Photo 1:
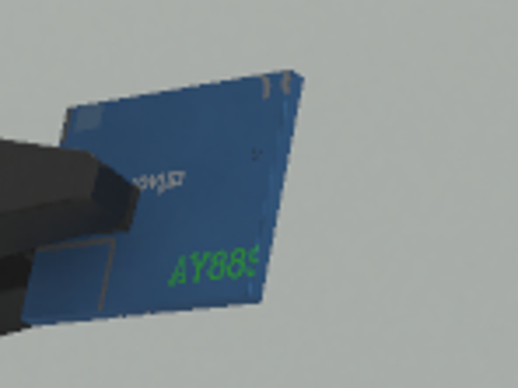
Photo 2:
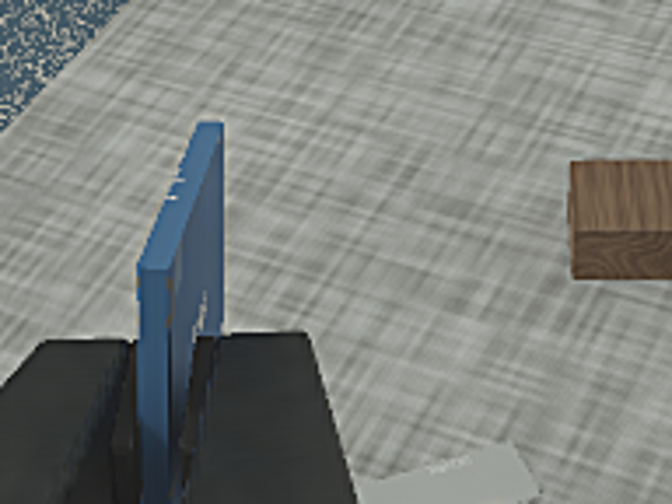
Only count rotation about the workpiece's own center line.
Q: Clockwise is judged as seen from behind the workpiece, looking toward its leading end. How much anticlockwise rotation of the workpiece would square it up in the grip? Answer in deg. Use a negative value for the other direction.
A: 4
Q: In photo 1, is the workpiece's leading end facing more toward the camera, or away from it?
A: toward
